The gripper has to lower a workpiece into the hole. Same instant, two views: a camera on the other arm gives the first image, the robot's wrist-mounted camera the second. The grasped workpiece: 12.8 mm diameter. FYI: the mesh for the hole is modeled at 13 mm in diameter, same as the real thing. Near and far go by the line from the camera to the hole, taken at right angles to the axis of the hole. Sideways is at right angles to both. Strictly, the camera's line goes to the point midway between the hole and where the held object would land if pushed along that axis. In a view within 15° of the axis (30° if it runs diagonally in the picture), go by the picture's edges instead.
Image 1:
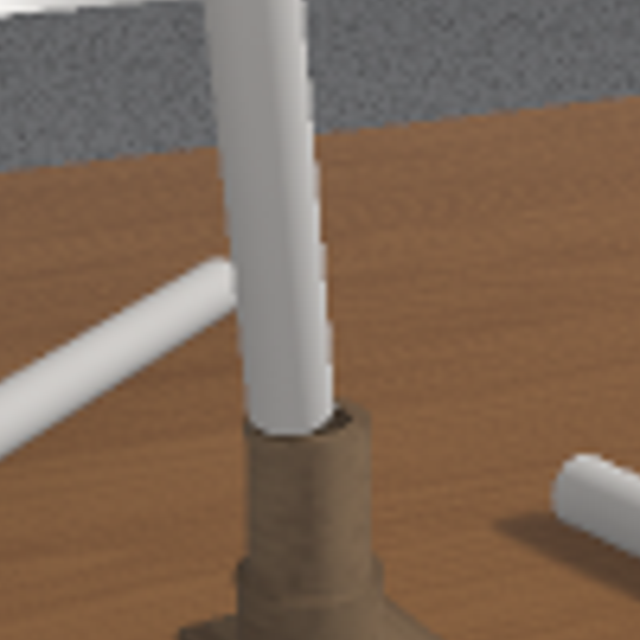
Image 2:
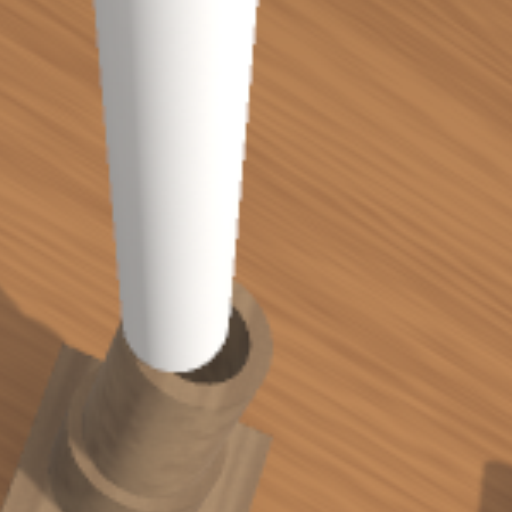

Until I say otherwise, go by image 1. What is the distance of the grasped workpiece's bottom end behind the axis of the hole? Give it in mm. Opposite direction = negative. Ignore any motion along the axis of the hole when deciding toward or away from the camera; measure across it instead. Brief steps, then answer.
Image 1: tip at (291, 407), hole at (307, 418)
Image 2: tip at (175, 318), hole at (199, 335)
Let g be the gap along the axis, d the offset away from image 1's camera, and s the offset to the right in image 1
s ≈ -2.4 mm
In image 1 it looks 1.7 mm out along the axis: 0.92 g + 0.39 d = 1.7
In image 2 it looks 0.2 mm out along the axis: 0.58 g + 0.76 d - 0.3 s = 0.2
Solving: g = 3.2 mm, d = -3.1 mm
So: -3.1
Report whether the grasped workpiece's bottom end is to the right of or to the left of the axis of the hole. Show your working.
Tip at (291, 407), hole at (307, 418)
Gap along the axis ≈ 3.3 mm
Pushed straight in, it lands at (291, 427)
Its miss has a component of 16.4 px to the left
Scale that way ≈ 6.72 px/mm
Offset = 16.4 / 6.72 = 2.4 mm
So: Left
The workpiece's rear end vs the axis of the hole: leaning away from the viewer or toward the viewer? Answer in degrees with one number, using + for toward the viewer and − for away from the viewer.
18
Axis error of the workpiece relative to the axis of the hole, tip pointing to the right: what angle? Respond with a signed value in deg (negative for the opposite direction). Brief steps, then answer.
Tip at (291, 407)
50 mm back along its center line: (264, 126)
If it were straight, that would be at (285, 78)
The difference has a component of 20.8 px to the left
At about 7.26 px/mm, that's 20.8 / 7.26 = 2.9 mm
Its rear end leans asin(2.9 / 50) = 3° that way, so its tip points to the right
So: 3
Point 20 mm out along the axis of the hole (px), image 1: (305, 292)
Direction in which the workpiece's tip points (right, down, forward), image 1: [0.06, 0.81, 0.58]
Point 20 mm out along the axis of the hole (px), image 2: (252, 235)
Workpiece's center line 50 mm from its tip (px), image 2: (175, 81)
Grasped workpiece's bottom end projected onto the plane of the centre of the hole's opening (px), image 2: (168, 333)
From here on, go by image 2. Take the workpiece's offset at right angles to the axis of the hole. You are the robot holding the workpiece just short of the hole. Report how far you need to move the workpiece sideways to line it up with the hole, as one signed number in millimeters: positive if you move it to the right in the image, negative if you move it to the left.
+3.5 mm
